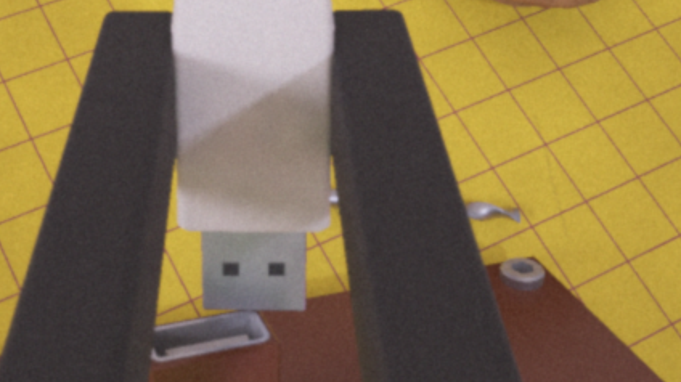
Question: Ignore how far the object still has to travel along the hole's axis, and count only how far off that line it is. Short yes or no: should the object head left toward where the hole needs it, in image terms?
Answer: Yes

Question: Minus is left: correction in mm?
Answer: -5.6 mm

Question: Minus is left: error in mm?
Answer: 5.6 mm

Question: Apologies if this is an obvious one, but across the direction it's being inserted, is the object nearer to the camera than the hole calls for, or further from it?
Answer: further

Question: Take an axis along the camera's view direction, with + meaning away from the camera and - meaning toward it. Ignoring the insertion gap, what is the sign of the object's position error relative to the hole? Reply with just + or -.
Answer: +

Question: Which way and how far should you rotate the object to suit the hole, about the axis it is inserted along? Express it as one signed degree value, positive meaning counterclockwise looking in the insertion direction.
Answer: +19°
